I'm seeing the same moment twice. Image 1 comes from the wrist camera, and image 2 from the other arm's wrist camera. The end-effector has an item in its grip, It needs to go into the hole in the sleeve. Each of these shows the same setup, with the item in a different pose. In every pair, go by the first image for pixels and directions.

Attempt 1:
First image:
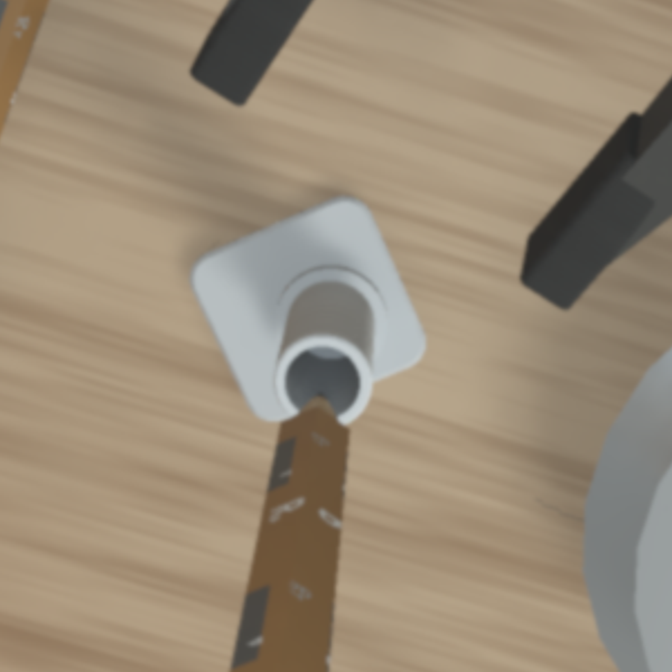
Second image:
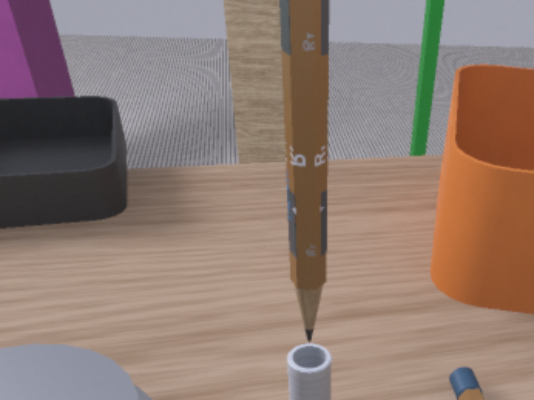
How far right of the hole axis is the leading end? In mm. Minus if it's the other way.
0
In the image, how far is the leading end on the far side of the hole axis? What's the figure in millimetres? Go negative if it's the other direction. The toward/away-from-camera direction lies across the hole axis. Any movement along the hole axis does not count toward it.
0
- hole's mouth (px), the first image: [322, 383]

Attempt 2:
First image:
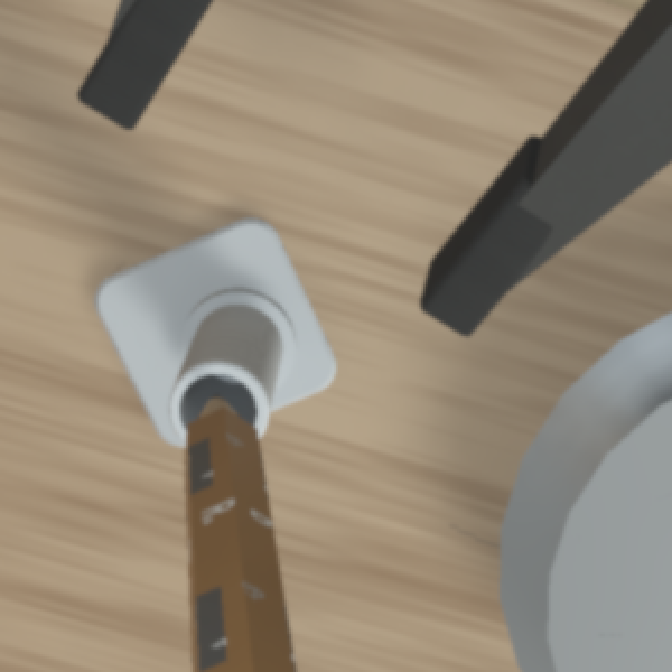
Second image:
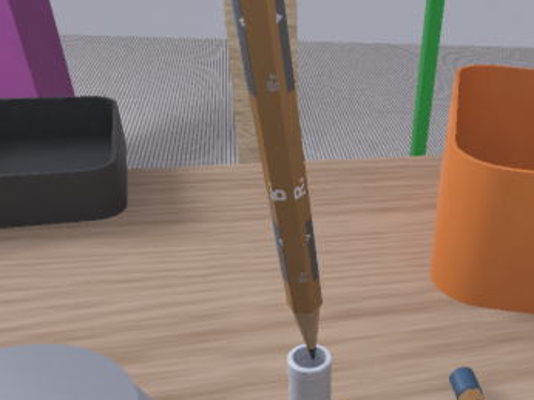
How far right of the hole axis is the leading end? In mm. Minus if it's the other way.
-1
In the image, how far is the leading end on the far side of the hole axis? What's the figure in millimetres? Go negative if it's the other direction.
-2
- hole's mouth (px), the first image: [218, 411]
